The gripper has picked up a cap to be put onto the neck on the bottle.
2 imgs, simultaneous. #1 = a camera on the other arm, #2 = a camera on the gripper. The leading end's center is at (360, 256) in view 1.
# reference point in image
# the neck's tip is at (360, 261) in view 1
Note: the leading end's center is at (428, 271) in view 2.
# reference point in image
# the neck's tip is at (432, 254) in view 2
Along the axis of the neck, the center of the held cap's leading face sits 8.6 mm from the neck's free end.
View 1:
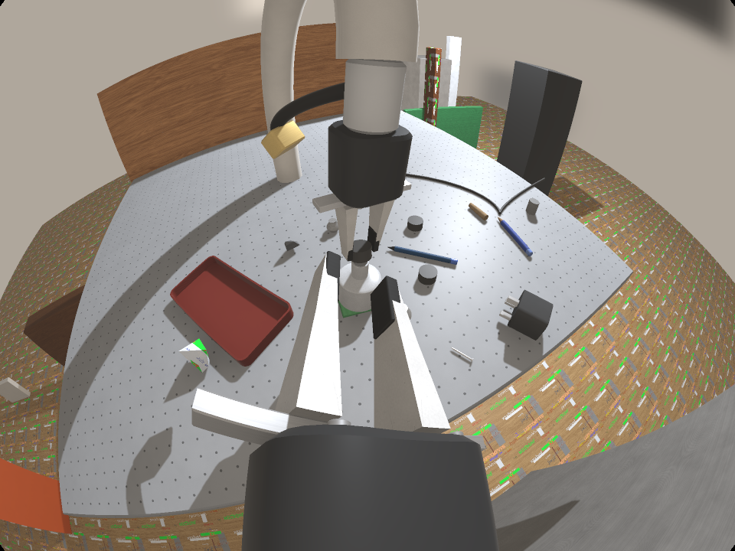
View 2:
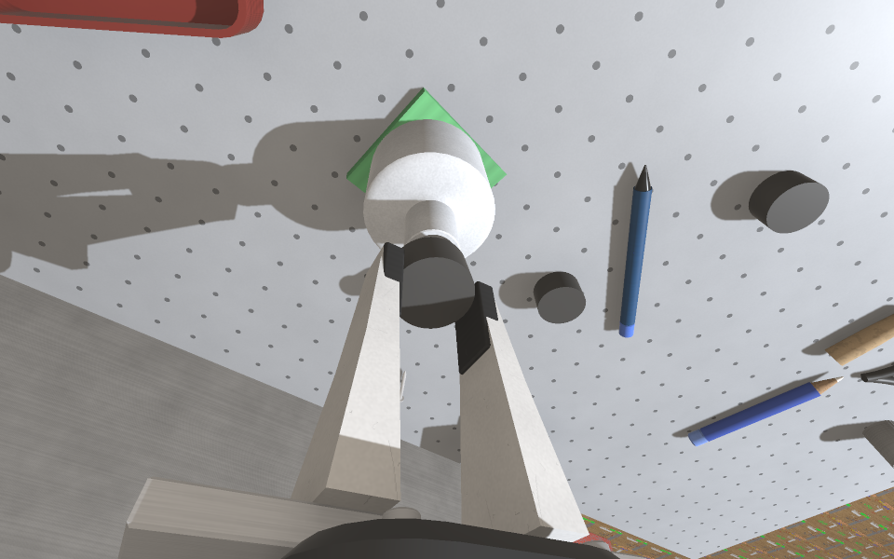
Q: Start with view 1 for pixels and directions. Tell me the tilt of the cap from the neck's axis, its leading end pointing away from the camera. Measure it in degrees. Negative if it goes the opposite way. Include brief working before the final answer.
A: Leading end at (360, 256)
10 mm back along its center line: (359, 248)
If it were straight, that would be at (360, 249)
The difference has a component of 0.9 px farther from the camera
At about 0.63 px/mm, that's 0.9 / 0.63 = 1.4 mm
Its tail end leans asin(1.4 / 10) = 8° that way, so its leading end points closer to the camera
Answer: -8
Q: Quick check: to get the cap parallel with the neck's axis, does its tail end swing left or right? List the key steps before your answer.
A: Leading end at (360, 256)
10 mm back along its center line: (359, 248)
If it were straight, that would be at (360, 249)
The difference has a component of 0.9 px left
At about 0.95 px/mm, that's 0.9 / 0.95 = 0.9 mm
Its tail end leans asin(0.9 / 10) = 5° that way, so its leading end points right
Answer: right
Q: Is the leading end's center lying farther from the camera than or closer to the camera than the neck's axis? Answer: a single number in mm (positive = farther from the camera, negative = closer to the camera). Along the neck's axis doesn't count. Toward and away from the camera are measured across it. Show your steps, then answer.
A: View 1: leading end at (360, 256), neck at (360, 261)
View 2: leading end at (428, 271), neck at (432, 254)
Let g be the gap along the axis, d the offset away from view 1's camera, and s the offset to the right in view 1
s ≈ -0.1 mm
In view 1 it looks 5.1 mm out along the axis: 0.72 g + 0.69 d = 5.1
In view 2 it looks 5.5 mm out along the axis: 0.59 g - 0.35 d + 0.73 s = 5.5
Solving: g = 8.5 mm, d = -1.5 mm
Answer: -1.5
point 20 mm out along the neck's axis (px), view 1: (361, 247)
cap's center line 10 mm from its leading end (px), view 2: (432, 287)
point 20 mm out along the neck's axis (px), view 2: (434, 293)
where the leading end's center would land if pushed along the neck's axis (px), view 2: (428, 255)
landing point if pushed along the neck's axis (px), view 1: (360, 262)
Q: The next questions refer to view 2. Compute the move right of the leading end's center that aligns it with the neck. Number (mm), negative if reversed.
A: 1.5
